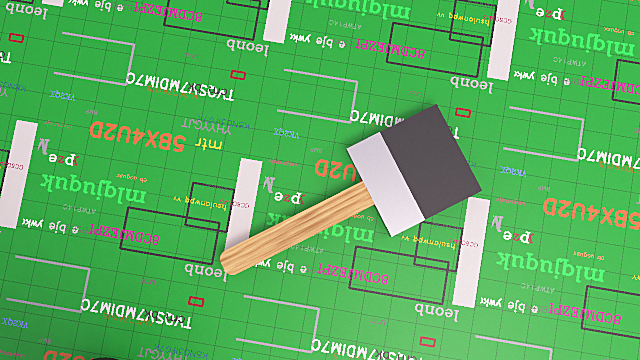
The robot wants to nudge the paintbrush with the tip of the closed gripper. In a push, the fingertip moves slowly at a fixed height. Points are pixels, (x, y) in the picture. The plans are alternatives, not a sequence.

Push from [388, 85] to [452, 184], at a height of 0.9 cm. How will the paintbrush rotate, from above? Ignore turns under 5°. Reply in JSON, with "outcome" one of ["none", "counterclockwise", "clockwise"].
{"outcome": "clockwise"}

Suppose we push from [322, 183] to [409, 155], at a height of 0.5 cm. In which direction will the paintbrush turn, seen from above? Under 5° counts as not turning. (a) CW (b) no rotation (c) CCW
a

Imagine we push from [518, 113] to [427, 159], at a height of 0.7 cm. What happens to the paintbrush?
It slides along with almost no turn.

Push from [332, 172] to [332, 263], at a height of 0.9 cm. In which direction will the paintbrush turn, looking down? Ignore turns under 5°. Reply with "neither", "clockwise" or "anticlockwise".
anticlockwise

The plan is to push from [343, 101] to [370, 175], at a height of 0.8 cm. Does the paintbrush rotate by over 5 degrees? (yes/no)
no

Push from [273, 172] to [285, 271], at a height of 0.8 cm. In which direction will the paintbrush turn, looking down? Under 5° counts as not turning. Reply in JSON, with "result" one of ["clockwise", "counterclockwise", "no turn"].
{"result": "counterclockwise"}

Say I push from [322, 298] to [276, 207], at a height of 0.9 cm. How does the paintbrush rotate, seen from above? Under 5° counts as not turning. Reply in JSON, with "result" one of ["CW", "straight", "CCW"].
{"result": "CW"}

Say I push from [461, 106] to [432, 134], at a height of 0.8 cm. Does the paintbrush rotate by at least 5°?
No.

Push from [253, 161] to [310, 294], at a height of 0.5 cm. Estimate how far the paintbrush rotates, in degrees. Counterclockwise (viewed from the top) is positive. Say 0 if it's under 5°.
32

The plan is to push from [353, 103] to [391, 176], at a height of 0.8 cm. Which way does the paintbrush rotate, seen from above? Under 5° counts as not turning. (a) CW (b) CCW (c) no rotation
a
